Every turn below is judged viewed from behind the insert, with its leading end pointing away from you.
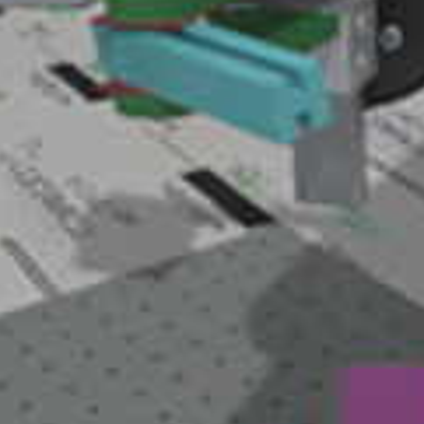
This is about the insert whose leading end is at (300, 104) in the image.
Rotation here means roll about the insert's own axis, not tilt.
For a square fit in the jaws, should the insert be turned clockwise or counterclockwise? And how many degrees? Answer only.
10° counterclockwise
